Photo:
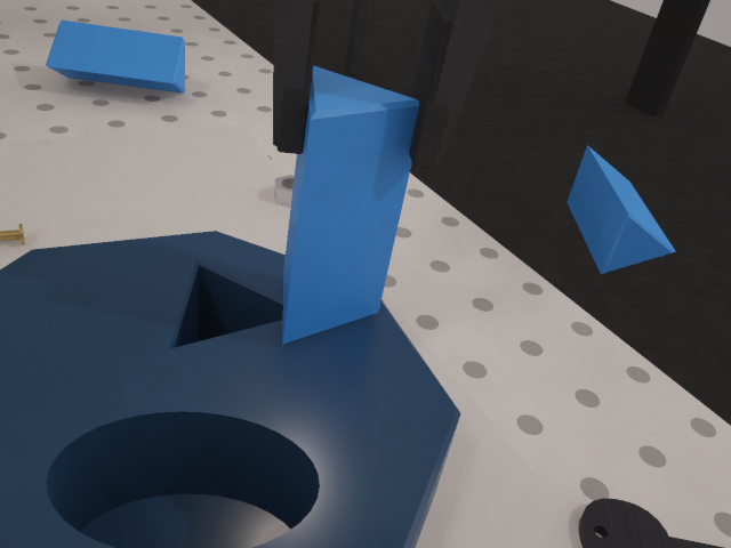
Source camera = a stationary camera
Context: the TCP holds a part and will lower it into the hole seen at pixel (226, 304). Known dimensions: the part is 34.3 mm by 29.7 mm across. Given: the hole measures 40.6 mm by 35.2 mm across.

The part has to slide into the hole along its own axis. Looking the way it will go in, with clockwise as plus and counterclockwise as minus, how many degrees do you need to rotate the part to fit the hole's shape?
+4°

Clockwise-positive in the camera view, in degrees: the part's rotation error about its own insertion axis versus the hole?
-4°

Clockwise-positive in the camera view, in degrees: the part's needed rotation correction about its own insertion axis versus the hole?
4°

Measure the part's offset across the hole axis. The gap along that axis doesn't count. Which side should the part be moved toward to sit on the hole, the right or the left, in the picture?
left
